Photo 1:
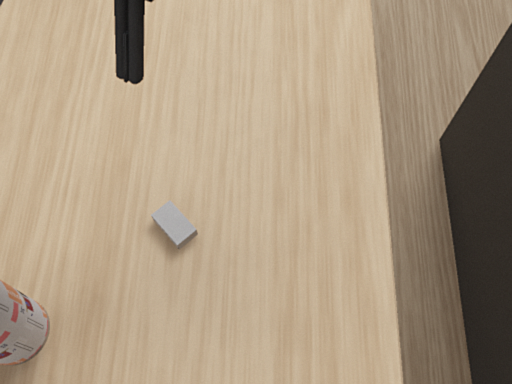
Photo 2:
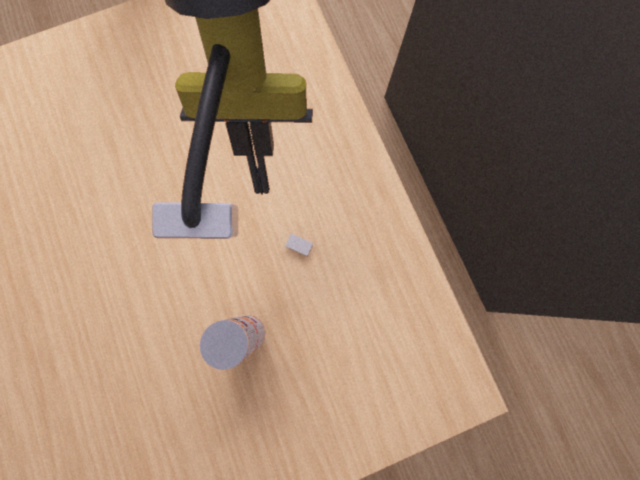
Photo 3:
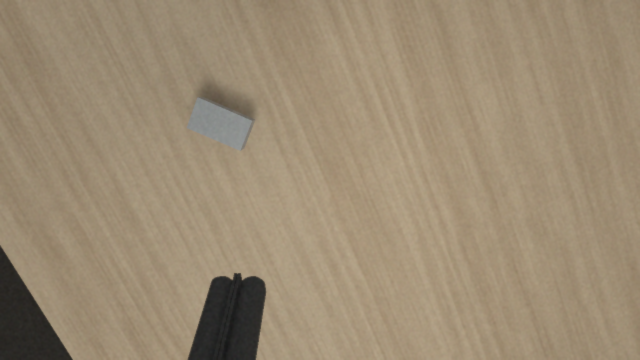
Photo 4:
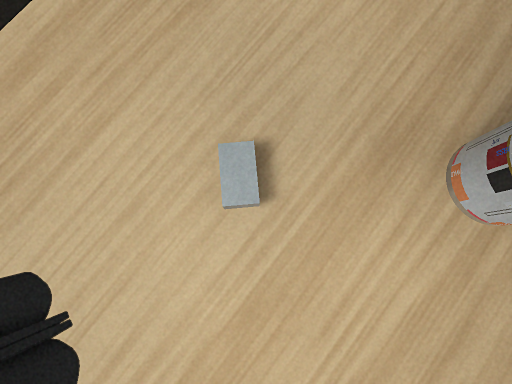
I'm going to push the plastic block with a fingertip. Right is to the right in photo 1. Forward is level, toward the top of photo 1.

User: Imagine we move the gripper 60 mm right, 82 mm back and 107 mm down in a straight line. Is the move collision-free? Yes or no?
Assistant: Yes
